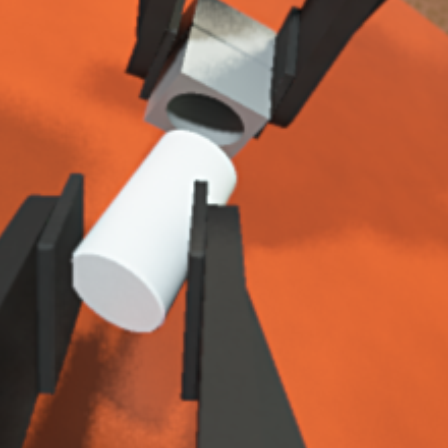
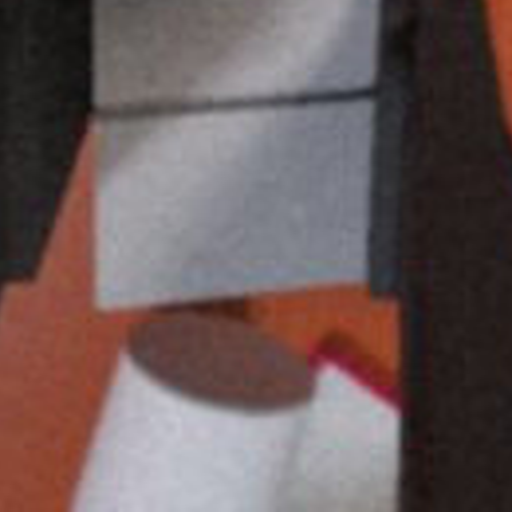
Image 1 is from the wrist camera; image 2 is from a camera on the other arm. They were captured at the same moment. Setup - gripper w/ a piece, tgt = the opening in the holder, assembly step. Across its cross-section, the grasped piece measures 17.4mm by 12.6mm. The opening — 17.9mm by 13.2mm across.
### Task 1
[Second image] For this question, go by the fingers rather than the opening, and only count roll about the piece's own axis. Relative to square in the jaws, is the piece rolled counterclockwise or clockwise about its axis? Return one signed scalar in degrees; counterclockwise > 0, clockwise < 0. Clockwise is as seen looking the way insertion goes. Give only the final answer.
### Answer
-30
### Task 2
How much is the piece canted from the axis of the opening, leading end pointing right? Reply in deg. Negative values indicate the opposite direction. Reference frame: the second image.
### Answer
17
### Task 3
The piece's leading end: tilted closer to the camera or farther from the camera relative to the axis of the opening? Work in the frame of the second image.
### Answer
Farther
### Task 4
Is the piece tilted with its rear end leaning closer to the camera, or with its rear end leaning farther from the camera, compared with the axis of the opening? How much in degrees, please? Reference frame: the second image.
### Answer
6° closer
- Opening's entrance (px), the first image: (205, 119)
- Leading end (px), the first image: (198, 162)
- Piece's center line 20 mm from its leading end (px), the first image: (159, 223)
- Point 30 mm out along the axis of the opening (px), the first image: (185, 234)
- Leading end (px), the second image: (223, 359)
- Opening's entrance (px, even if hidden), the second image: (225, 227)
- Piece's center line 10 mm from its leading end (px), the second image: (188, 466)
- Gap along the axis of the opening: 0.0127 m
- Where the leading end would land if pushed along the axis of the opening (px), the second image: (226, 228)
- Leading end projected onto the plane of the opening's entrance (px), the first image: (205, 119)
